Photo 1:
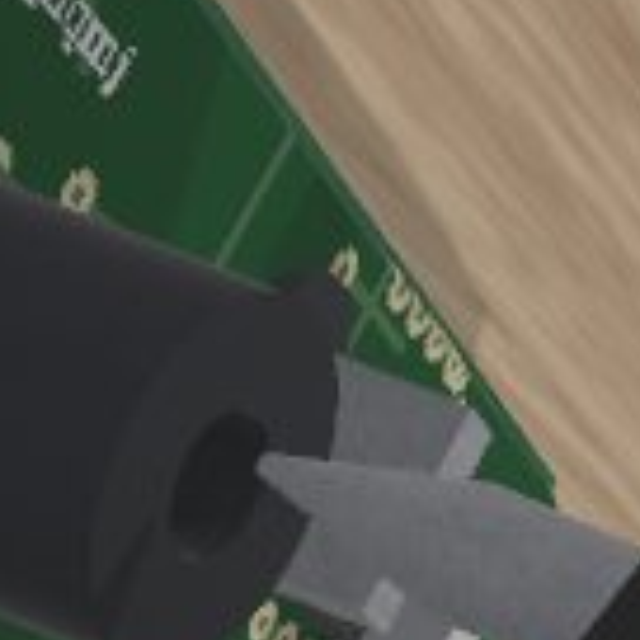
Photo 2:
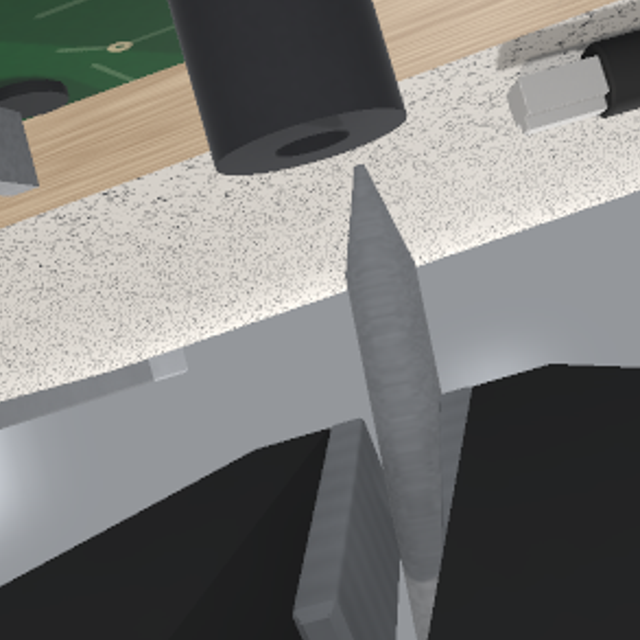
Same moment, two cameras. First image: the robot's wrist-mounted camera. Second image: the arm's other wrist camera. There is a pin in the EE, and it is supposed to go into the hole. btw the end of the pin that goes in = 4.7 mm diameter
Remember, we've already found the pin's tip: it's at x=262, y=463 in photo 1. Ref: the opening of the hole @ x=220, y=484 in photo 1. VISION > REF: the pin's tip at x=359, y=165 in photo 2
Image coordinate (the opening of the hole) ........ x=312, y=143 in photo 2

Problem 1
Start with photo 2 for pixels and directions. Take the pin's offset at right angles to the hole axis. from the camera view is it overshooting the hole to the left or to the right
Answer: to the right

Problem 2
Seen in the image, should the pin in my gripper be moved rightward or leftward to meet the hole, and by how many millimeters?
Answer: Leftward, 2.6 mm

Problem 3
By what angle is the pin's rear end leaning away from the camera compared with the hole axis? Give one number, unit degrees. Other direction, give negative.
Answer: 0
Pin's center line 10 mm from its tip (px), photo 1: x=551, y=589
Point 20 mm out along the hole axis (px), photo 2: x=398, y=437
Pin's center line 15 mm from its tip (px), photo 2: x=404, y=389
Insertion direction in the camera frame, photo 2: [-0.29, -0.95, 0.09]
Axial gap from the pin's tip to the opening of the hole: 2.2 mm
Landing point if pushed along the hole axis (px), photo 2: x=349, y=133
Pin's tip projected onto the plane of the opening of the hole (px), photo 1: x=199, y=438
